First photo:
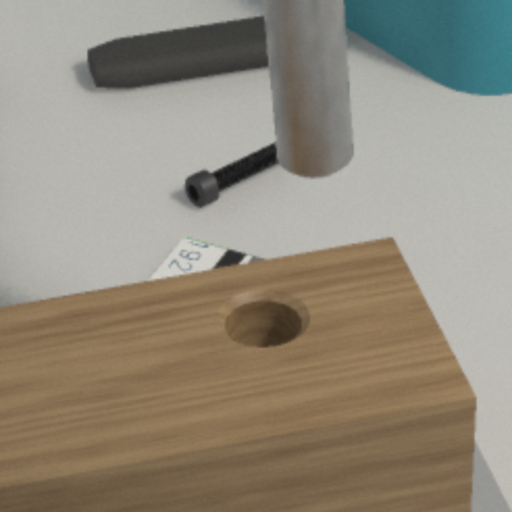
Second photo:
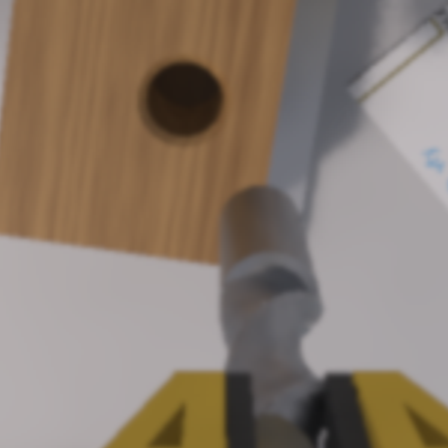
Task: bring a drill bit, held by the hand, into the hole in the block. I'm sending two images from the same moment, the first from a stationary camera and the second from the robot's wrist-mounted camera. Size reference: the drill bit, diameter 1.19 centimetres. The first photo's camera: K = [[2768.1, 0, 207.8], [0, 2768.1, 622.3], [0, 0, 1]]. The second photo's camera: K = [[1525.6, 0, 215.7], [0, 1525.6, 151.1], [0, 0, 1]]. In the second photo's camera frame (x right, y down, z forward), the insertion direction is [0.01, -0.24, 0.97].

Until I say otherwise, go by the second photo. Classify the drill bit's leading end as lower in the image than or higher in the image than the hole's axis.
lower
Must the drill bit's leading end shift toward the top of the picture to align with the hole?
yes
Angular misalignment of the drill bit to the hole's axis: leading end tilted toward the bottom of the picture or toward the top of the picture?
down
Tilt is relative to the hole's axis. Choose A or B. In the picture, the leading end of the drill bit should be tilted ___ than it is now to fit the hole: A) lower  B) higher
B
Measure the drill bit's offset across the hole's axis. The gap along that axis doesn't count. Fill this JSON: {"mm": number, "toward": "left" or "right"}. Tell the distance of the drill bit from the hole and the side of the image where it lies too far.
{"mm": 11.3, "toward": "right"}
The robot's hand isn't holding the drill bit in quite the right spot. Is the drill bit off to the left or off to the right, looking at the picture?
It's off to the right.
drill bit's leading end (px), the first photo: x=316, y=160
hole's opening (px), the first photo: x=263, y=318
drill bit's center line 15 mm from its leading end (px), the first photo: x=309, y=78
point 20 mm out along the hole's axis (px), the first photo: x=261, y=212
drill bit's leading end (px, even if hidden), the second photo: x=260, y=223
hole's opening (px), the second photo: x=184, y=101
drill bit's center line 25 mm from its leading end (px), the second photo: x=265, y=266
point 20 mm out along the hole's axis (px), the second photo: x=180, y=130
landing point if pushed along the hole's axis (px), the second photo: x=257, y=190
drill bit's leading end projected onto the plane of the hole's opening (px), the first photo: x=316, y=255
